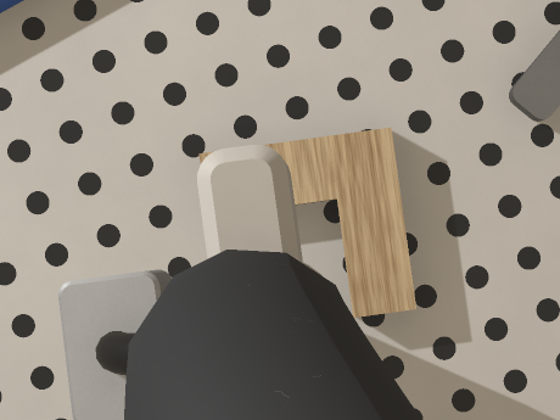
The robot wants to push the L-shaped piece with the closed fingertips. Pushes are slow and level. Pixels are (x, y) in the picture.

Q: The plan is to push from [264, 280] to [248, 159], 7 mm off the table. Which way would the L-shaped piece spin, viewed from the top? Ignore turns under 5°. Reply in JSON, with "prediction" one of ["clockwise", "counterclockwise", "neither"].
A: {"prediction": "clockwise"}
